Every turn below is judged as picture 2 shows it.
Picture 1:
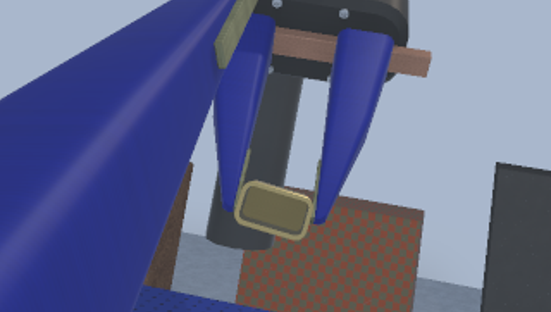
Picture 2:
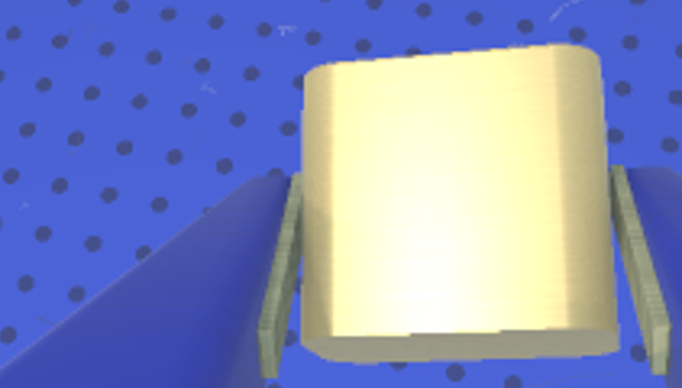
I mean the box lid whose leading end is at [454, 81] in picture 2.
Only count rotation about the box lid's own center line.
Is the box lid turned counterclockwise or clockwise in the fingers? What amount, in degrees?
counterclockwise, 7.8°
